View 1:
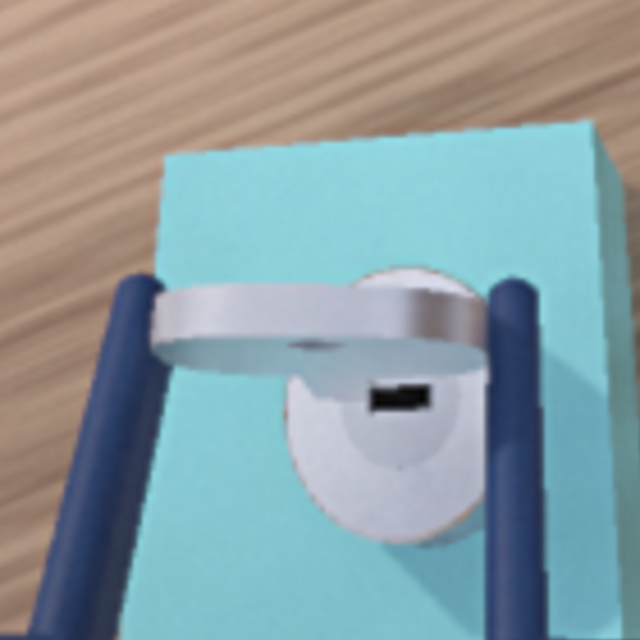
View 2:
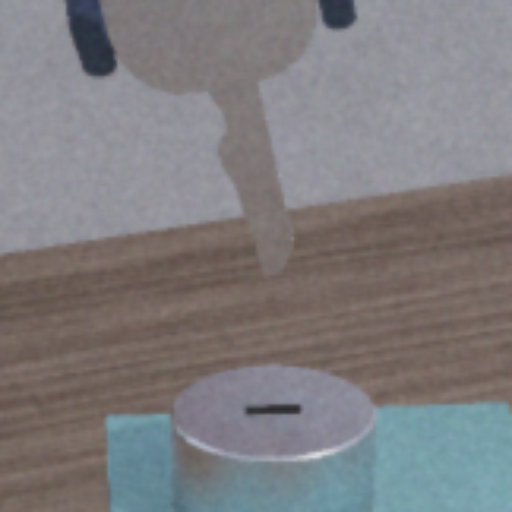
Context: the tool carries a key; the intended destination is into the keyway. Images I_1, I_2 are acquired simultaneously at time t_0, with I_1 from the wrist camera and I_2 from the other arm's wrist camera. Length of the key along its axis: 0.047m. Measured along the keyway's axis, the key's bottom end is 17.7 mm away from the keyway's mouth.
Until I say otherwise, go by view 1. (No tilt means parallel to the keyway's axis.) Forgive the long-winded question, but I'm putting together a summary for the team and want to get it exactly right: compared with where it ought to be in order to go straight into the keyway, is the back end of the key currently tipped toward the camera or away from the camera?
Toward
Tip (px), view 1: [354, 389]
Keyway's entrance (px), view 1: [400, 398]
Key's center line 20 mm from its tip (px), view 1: [339, 362]
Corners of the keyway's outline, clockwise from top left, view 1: [368, 386], [433, 383], [433, 409], [367, 413]
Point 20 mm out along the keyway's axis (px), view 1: [347, 373]
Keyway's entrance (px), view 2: [273, 410]
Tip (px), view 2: [272, 271]
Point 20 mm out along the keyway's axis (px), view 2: [273, 257]
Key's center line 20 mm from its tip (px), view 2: [235, 113]
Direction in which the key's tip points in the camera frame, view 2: [0.16, 0.85, 0.50]
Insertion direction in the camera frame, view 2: [-0.04, 0.87, 0.49]
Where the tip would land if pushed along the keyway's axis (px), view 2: [272, 405]
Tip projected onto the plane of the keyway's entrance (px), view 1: [400, 410]
